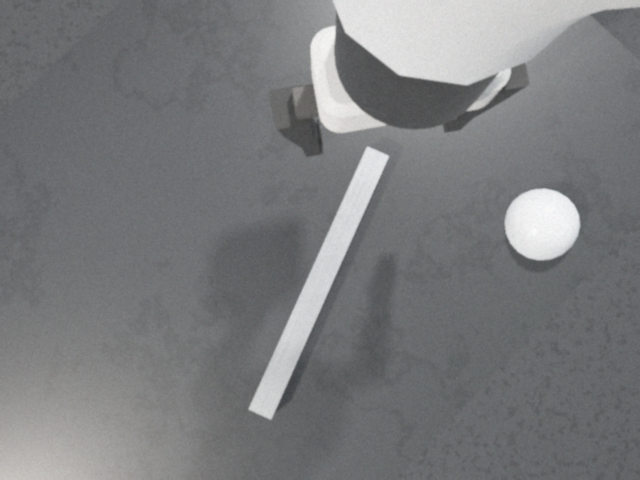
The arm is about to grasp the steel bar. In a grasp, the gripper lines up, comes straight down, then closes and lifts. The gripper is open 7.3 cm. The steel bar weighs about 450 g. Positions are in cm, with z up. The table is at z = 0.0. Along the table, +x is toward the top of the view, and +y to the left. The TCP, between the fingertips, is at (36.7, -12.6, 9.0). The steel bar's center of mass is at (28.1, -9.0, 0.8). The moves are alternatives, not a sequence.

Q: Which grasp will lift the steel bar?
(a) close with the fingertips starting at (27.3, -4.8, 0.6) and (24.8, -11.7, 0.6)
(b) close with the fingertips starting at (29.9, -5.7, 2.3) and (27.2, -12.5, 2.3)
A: (a)

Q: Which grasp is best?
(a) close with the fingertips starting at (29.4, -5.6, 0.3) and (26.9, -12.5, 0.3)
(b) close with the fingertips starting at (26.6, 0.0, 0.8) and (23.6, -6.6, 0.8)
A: (a)

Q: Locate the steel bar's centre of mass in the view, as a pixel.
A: (320, 280)

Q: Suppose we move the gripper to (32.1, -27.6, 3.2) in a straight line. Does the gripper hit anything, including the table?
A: No

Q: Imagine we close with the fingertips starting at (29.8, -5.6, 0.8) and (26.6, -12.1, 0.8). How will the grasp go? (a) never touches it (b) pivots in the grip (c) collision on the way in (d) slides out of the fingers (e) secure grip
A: e

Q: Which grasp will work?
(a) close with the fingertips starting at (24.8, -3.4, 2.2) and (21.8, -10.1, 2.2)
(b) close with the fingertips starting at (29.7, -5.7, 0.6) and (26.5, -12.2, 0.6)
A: (b)
